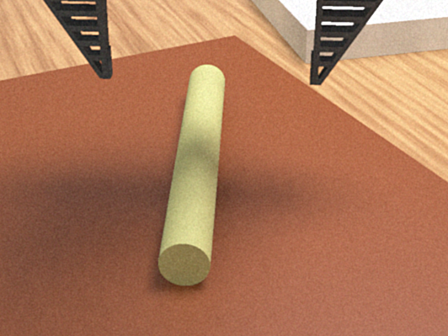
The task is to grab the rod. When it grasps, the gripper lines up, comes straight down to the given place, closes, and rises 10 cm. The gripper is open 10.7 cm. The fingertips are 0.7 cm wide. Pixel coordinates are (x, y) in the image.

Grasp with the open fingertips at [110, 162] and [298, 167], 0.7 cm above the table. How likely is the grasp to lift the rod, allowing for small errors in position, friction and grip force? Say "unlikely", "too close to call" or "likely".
likely
